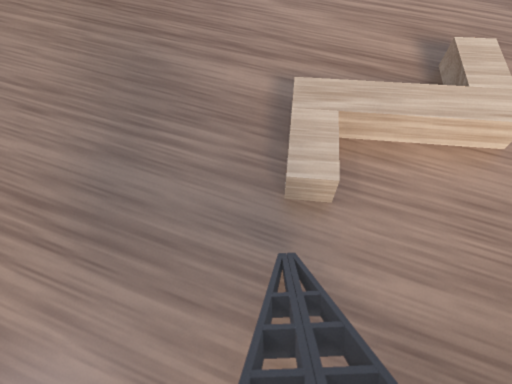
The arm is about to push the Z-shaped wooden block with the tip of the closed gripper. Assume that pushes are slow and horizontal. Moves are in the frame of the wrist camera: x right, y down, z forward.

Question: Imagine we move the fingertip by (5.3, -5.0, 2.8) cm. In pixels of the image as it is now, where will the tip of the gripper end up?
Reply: (391, 142)

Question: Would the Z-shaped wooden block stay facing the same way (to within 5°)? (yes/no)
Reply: yes

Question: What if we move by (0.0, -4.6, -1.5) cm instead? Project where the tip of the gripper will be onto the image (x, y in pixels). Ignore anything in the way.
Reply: (290, 136)
